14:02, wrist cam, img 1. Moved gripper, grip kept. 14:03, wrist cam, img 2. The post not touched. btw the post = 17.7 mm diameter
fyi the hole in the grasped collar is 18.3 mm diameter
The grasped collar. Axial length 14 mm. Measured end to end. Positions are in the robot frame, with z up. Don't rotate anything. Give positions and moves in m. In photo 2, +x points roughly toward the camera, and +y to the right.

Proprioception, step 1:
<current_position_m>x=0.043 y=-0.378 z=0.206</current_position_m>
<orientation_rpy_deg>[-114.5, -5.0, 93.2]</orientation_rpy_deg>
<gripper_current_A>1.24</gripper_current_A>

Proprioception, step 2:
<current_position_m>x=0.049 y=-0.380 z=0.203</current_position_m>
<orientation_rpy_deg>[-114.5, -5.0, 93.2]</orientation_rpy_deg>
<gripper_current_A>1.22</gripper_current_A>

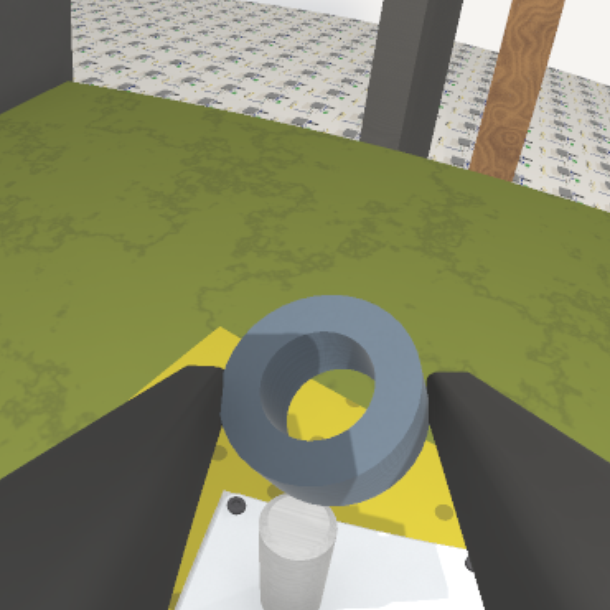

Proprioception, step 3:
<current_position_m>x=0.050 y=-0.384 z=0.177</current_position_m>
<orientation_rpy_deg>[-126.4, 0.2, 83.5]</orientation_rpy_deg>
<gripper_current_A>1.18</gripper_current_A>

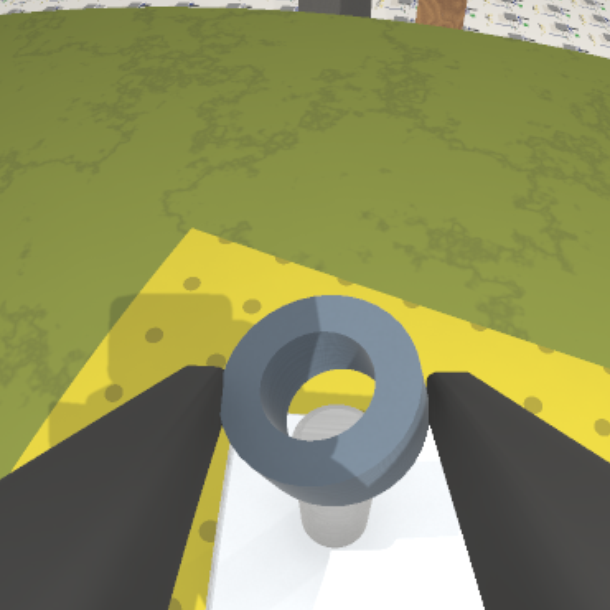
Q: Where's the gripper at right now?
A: x=0.050 y=-0.384 z=0.177

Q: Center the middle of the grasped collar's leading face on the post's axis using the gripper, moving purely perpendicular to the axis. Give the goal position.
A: x=0.050 y=-0.384 z=0.177

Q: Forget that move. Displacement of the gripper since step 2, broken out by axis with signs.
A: x=0.001 y=-0.004 z=-0.026
